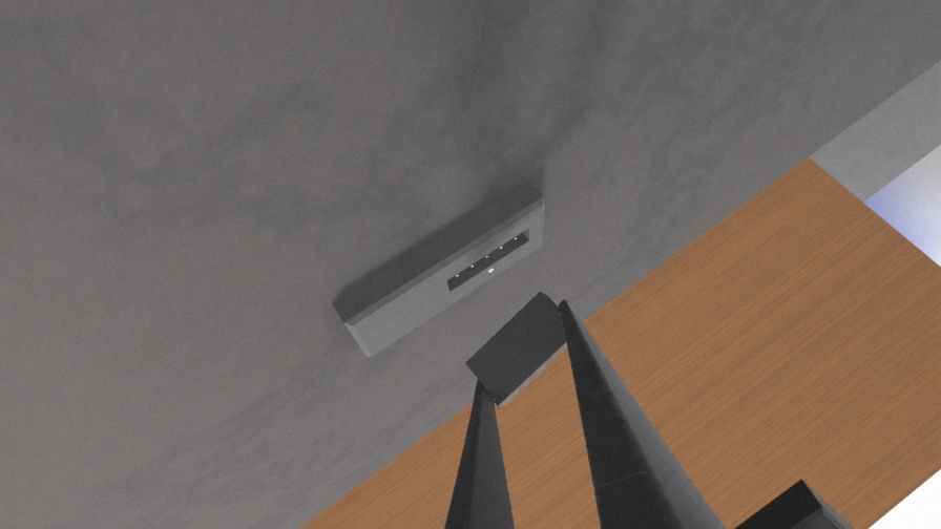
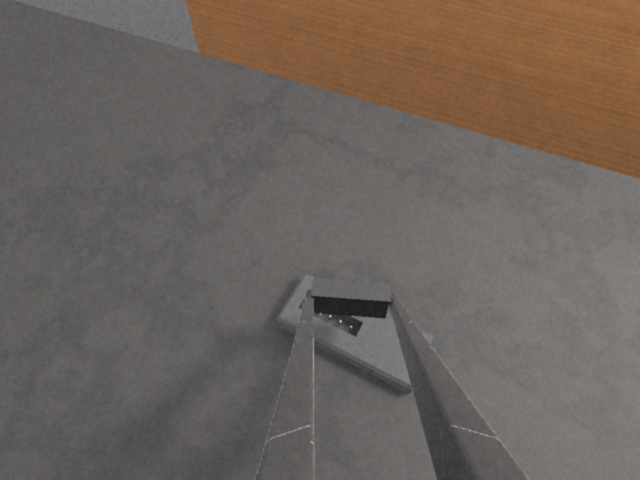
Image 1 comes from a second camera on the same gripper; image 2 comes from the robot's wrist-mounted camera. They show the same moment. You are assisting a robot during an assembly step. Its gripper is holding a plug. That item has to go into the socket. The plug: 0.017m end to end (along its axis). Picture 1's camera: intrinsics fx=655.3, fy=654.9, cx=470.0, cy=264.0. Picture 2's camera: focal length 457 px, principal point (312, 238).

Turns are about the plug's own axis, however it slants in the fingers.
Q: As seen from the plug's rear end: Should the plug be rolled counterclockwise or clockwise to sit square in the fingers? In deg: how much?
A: Counterclockwise, 6°
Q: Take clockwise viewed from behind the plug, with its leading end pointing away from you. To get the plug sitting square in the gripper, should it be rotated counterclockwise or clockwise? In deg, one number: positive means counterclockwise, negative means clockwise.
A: 6
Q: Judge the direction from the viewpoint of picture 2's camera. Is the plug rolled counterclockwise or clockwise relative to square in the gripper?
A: Clockwise
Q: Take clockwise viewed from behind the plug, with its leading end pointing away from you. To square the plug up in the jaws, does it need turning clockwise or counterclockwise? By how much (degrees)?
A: Counterclockwise, 6°
